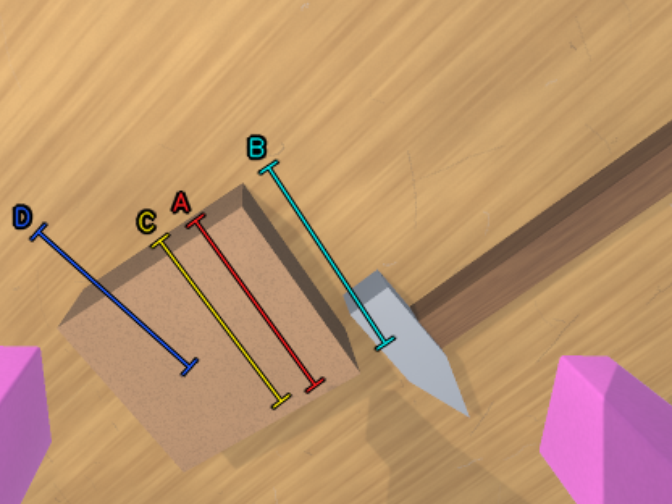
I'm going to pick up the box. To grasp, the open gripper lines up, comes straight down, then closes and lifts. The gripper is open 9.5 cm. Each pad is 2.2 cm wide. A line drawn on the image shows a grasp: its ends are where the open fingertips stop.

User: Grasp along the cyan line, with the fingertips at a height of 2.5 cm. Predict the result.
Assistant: The fingers miss it, and close on air.
